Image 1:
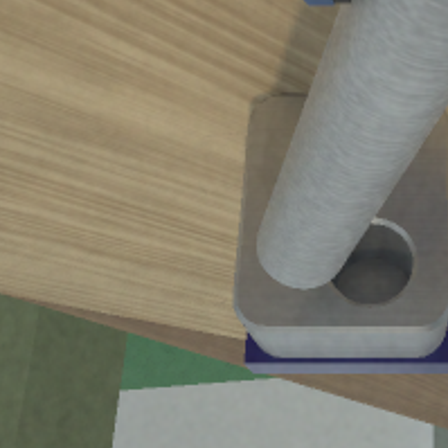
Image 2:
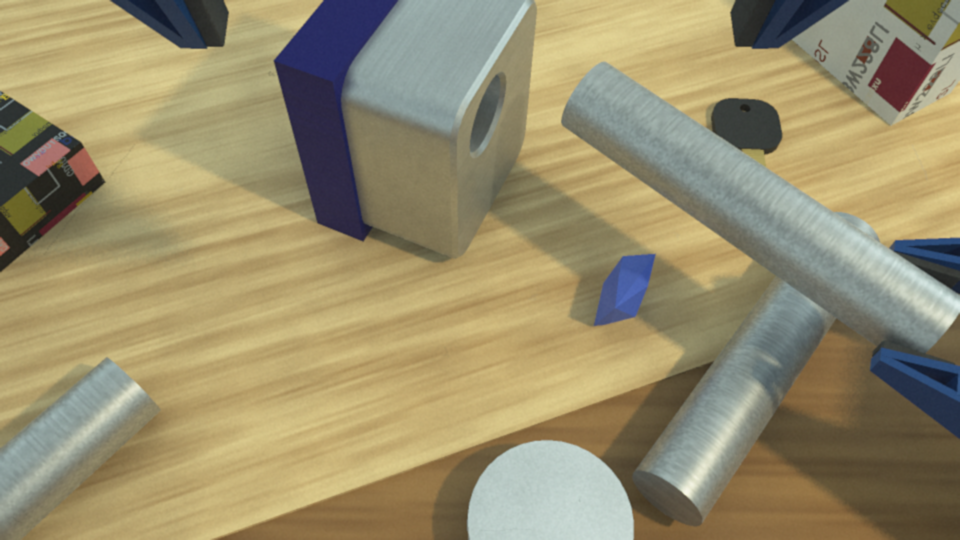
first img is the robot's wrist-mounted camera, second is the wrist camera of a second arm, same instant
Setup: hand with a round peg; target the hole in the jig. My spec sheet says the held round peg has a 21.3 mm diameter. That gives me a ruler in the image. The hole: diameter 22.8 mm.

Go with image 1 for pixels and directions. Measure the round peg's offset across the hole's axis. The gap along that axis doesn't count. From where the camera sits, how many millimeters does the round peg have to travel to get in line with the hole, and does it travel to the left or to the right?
16.0 mm, to the right
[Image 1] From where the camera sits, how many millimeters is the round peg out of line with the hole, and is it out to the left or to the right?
16.0 mm, to the left
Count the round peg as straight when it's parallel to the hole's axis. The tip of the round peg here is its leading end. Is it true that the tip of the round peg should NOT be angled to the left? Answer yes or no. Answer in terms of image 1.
yes
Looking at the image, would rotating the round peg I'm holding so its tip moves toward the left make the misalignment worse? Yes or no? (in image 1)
Yes
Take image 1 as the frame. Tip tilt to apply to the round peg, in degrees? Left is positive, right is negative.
-17°
